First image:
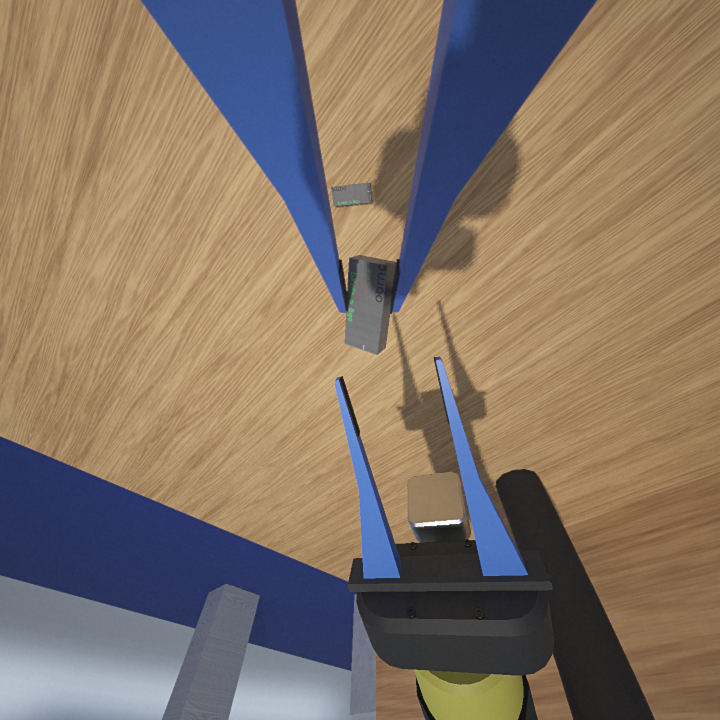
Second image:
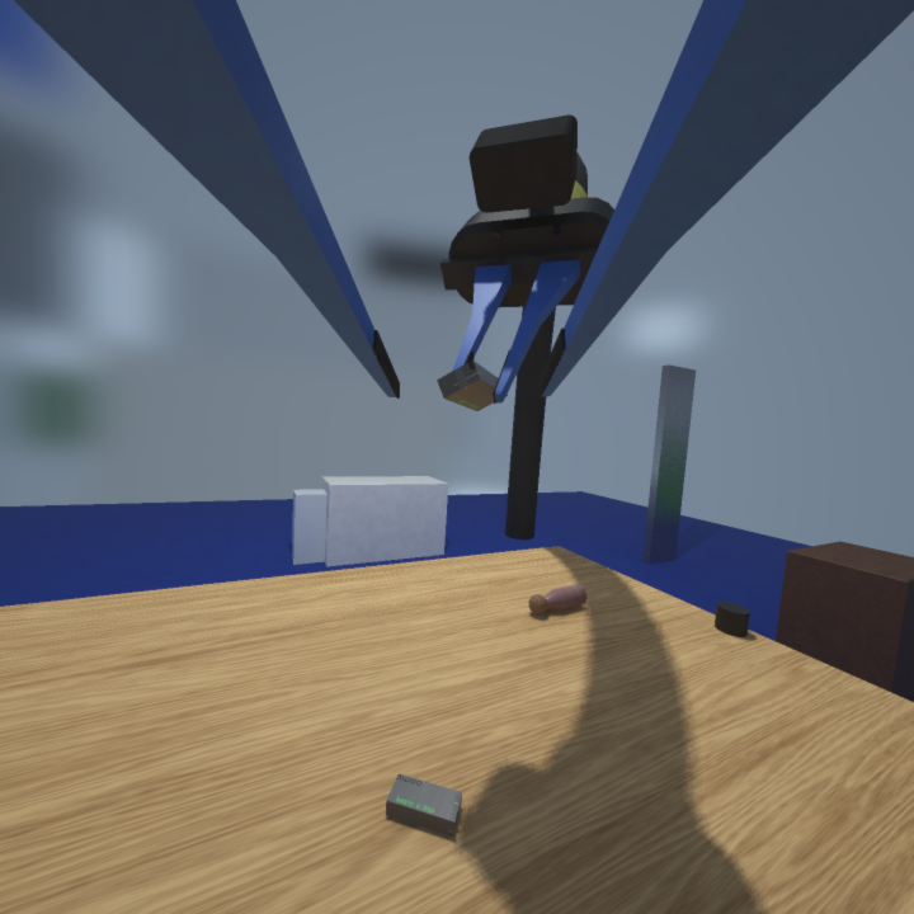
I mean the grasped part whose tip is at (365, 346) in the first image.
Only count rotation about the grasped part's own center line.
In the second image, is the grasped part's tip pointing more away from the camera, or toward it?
Toward
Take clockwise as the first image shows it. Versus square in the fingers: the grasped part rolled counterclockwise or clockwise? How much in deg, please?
Clockwise, 29 deg
